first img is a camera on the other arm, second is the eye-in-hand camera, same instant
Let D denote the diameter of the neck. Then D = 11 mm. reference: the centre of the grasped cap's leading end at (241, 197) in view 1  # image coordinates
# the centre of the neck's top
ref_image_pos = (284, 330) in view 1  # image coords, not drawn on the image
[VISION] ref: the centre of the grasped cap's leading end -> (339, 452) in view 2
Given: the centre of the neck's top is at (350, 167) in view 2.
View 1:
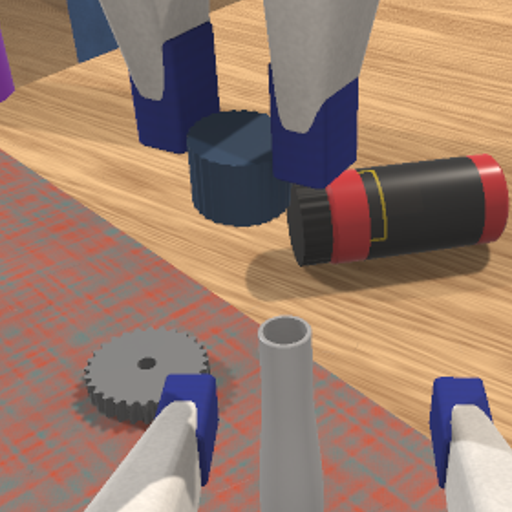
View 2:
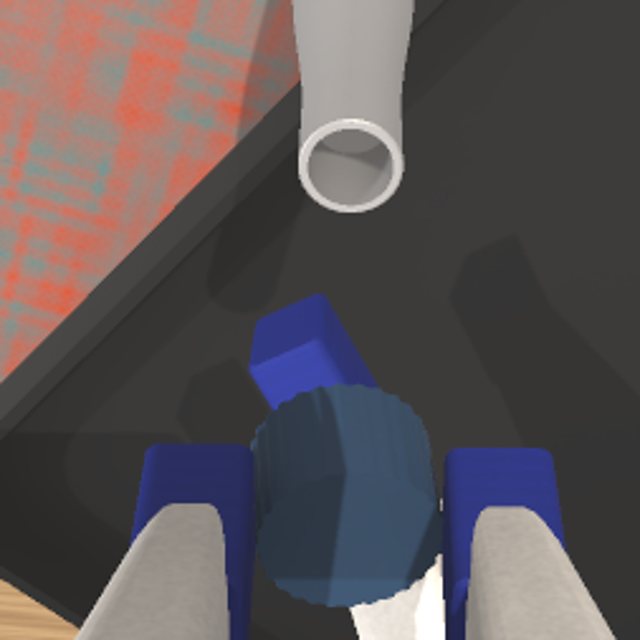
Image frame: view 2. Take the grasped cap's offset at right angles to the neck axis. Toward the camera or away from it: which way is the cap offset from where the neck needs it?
Away
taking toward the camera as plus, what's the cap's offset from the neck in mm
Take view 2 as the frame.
-10.8 mm
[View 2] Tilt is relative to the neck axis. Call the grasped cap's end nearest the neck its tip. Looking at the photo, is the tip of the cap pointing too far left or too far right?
It's pointing too far left.
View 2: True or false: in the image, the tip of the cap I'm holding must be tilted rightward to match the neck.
True
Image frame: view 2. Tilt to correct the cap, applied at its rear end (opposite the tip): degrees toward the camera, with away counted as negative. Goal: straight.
5°
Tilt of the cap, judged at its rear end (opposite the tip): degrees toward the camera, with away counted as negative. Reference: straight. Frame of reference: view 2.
-5°
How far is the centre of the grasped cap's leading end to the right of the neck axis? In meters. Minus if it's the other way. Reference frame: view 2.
-0.0006
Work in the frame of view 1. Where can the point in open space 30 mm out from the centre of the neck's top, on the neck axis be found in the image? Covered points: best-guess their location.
(279, 198)
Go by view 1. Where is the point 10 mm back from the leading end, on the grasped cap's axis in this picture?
(239, 145)
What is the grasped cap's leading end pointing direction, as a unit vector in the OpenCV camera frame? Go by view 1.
[-0.04, 0.70, 0.72]
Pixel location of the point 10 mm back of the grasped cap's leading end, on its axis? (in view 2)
(349, 529)
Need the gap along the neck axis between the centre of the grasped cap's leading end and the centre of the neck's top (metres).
0.0353
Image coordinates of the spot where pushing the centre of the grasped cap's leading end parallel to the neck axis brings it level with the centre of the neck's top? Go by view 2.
(343, 257)
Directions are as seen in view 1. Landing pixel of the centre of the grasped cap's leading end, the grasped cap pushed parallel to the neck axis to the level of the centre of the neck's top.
(253, 359)
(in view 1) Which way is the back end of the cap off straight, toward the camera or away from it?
Toward the camera, by 7°.
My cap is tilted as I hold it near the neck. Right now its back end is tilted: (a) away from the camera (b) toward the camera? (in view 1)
b
